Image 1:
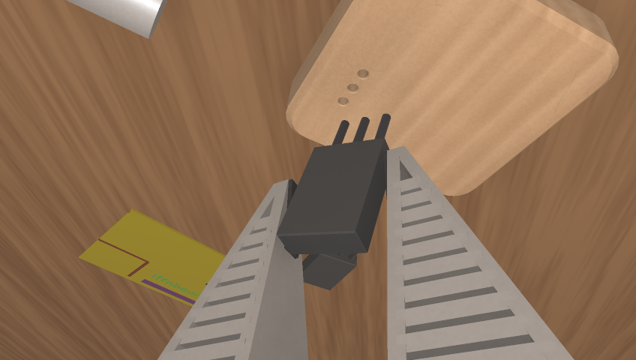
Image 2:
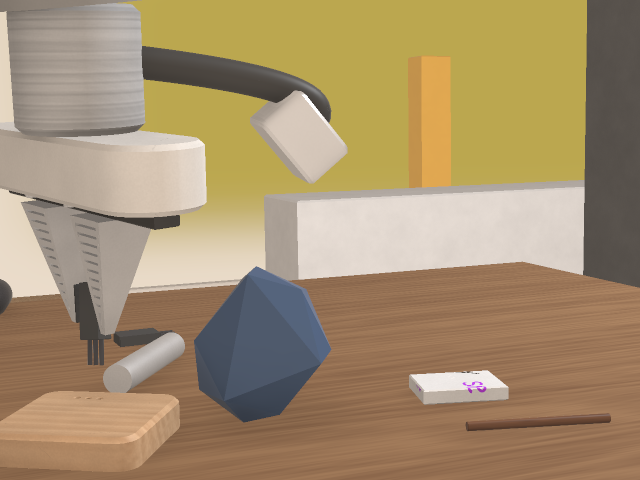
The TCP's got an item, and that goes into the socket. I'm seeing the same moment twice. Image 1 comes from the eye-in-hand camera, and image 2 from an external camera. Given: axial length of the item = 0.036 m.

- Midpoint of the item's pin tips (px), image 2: [95, 365]

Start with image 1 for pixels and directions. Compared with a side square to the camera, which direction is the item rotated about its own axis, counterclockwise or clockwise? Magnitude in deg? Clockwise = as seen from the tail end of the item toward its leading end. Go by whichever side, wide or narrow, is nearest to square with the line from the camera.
Counterclockwise, 36 degrees

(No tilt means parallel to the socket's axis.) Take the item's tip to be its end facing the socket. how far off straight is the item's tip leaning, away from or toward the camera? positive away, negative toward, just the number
+2°

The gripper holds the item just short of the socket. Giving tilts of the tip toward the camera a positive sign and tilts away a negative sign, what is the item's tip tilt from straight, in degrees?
-2°
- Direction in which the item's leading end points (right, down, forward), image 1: [0.29, -0.71, 0.64]

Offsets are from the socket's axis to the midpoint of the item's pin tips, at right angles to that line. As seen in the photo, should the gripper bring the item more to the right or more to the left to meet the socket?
It should bring it more to the left.

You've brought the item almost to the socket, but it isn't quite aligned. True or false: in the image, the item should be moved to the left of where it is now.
True
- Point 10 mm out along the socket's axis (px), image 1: [350, 116]
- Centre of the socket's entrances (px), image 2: [88, 398]
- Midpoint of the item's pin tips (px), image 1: [365, 120]
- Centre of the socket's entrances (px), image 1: [352, 88]

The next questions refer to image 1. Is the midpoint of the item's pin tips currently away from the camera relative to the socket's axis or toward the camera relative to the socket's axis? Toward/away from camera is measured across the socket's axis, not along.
Toward

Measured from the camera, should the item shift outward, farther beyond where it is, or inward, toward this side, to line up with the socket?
Outward
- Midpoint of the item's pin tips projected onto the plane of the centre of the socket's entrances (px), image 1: [367, 78]

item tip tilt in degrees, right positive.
11

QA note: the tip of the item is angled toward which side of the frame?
Right
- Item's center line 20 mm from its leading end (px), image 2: [95, 317]
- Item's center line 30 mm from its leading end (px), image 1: [328, 221]
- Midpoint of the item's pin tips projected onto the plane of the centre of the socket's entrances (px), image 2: [97, 399]

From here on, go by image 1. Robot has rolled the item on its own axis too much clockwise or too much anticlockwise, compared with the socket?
clockwise

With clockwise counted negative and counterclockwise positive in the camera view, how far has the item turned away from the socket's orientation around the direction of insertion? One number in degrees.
-39°

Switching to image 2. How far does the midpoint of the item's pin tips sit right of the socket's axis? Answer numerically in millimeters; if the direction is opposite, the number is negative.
4

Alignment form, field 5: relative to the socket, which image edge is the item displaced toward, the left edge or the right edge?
Right edge
